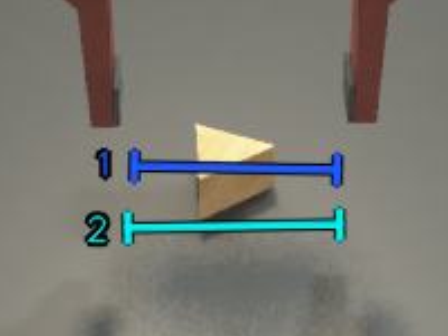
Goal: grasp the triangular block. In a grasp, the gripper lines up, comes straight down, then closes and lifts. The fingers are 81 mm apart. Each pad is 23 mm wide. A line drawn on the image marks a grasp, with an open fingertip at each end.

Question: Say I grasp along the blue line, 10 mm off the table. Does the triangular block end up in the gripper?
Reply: Yes.
